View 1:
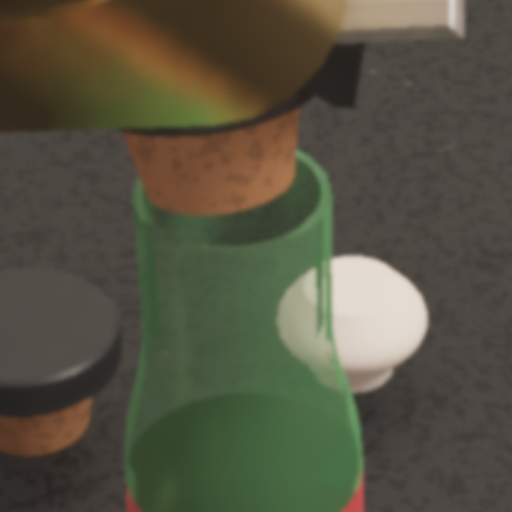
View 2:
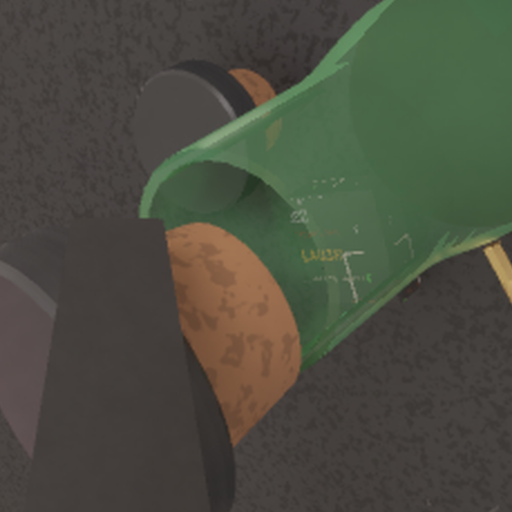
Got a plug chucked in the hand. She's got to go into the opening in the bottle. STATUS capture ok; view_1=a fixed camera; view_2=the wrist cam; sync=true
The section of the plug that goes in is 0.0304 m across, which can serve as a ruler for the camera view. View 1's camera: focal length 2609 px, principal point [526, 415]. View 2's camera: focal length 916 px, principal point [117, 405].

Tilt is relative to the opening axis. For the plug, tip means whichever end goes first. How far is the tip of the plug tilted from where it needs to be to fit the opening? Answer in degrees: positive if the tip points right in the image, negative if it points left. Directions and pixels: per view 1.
+5°
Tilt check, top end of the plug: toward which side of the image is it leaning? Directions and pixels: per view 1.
Left
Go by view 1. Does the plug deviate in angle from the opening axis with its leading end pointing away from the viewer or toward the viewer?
toward
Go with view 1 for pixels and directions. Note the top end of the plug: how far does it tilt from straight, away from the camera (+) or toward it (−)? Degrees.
10°
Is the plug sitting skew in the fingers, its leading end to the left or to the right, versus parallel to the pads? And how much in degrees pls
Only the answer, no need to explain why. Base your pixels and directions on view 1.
3° left
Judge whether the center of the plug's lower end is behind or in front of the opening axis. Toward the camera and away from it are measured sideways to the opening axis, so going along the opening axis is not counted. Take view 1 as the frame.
in front
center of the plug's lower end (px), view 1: [219, 180]
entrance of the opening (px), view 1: [232, 192]
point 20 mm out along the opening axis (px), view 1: [228, 94]
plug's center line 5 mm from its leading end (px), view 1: [215, 154]
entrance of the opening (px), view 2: [231, 268]
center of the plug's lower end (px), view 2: [231, 311]
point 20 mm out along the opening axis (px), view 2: [131, 339]
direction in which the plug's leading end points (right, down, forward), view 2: [0.79, -0.50, 0.35]
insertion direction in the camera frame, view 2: [0.69, -0.52, 0.51]
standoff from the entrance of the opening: 0.56 cm
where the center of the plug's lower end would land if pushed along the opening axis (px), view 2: [257, 292]
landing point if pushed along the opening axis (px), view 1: [221, 207]
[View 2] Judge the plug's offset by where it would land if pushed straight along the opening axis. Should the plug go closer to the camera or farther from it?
Farther
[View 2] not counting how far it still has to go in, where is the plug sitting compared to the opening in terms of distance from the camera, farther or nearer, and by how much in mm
nearer, 1.4 mm
